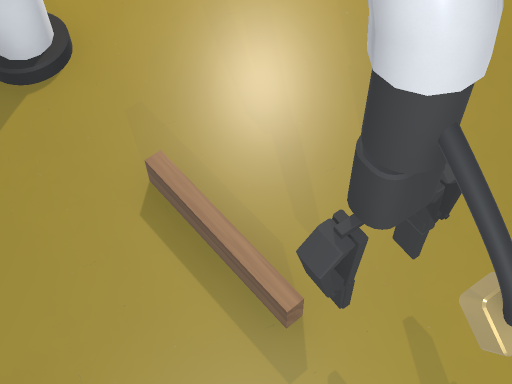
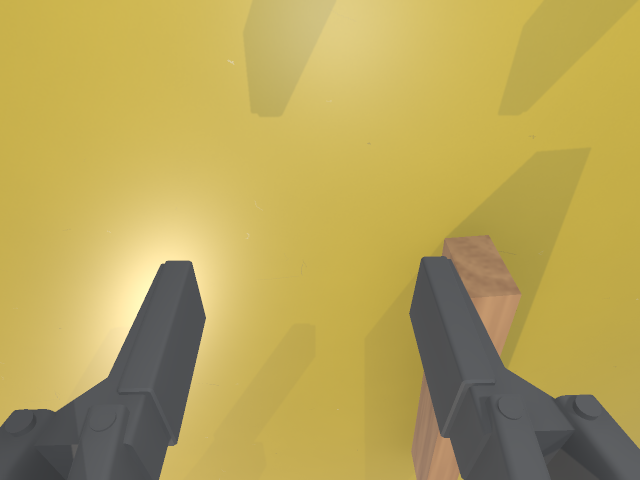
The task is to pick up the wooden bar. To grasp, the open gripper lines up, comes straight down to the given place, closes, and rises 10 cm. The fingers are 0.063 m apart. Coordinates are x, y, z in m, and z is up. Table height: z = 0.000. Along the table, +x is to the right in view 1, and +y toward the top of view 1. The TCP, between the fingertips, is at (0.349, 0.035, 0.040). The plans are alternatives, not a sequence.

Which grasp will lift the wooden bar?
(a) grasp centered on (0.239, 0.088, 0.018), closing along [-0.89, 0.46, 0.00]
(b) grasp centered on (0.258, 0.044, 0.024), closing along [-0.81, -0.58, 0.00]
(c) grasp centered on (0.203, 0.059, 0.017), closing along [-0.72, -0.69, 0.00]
(b)
